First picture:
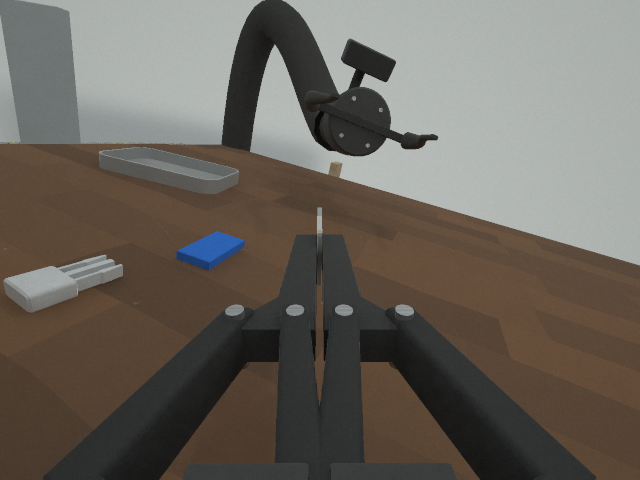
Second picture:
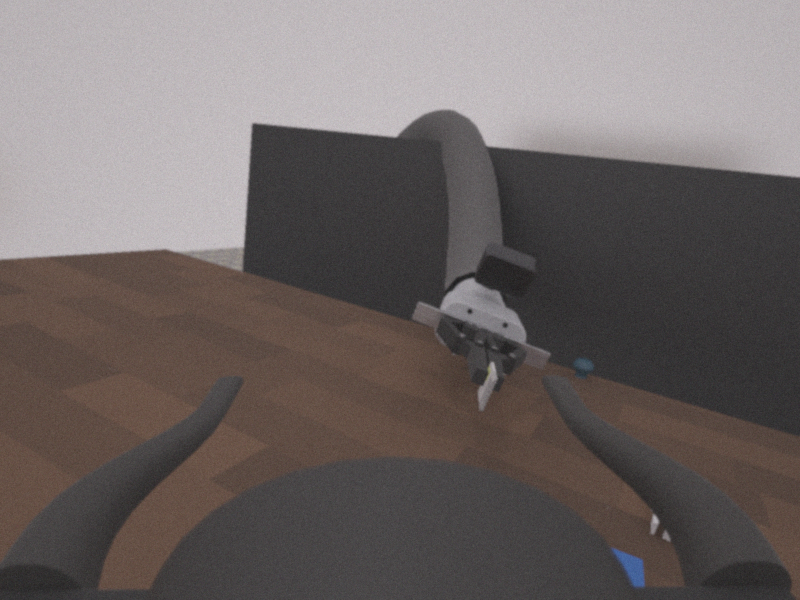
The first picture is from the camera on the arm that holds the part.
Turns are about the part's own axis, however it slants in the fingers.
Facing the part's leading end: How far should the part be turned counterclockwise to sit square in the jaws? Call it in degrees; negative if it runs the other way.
0
